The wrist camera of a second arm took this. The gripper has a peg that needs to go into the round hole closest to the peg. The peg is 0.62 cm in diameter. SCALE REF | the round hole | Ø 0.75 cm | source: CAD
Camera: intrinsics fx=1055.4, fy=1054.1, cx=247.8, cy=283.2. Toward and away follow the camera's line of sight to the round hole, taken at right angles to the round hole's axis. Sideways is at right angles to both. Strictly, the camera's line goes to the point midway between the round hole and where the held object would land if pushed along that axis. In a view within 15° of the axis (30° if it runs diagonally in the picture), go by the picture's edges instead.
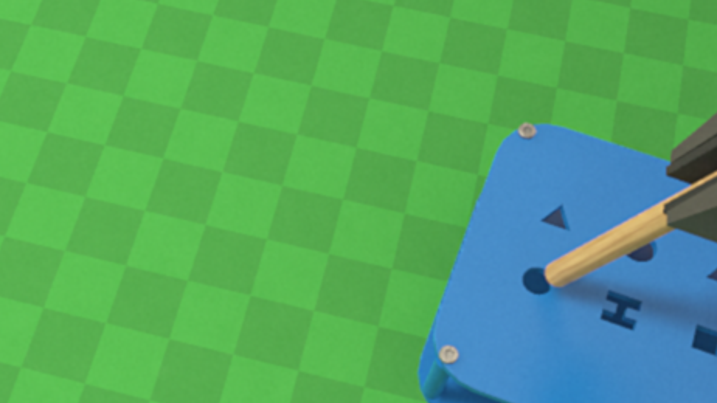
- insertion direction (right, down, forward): [0.01, 0.41, 0.91]
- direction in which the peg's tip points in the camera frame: [-0.29, 0.29, 0.91]
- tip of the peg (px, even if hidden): (555, 275)
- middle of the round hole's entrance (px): (537, 280)
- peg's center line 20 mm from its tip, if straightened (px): (578, 237)
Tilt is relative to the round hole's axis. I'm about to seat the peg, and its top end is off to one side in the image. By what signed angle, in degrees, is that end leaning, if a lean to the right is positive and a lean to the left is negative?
18°
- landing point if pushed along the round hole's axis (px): (550, 283)
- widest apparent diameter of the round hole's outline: 32 px
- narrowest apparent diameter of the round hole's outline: 27 px
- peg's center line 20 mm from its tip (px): (605, 249)
